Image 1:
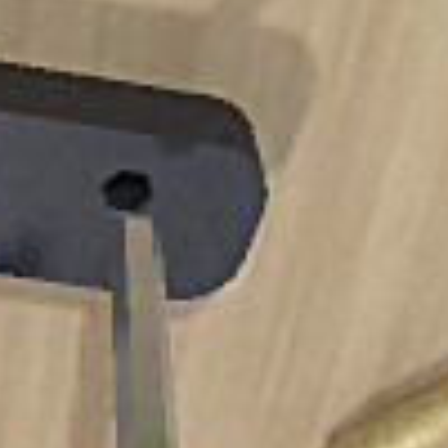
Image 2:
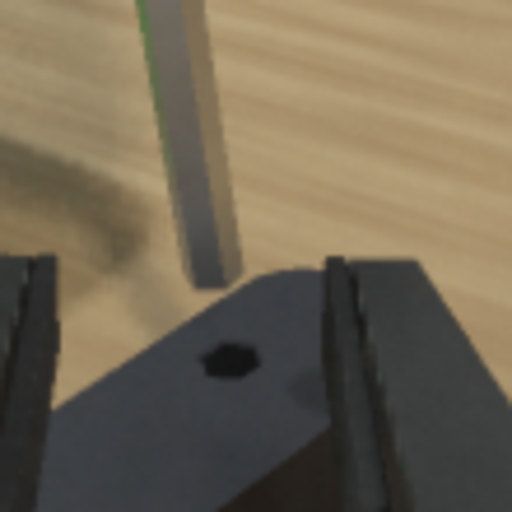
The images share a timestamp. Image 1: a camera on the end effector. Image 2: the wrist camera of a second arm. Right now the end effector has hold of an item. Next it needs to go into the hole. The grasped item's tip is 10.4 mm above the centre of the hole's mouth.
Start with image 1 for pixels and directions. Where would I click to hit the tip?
(134, 233)
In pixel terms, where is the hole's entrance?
(127, 193)
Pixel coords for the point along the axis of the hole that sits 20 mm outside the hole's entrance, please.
(139, 285)
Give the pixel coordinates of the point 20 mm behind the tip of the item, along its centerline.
(140, 334)
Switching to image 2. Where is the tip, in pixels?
(214, 277)
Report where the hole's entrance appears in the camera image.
(230, 359)
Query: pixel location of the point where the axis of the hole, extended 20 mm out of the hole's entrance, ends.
(209, 202)
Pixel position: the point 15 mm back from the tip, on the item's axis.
(194, 156)
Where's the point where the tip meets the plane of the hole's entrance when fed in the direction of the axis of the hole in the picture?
(225, 356)
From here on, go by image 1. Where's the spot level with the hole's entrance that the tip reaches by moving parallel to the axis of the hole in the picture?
(128, 188)
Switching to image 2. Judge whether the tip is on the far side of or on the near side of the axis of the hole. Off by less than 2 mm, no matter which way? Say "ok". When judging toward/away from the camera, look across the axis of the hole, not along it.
ok
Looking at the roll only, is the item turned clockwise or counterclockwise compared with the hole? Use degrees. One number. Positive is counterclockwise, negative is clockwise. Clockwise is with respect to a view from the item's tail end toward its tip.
9
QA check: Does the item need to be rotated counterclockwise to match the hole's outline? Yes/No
No
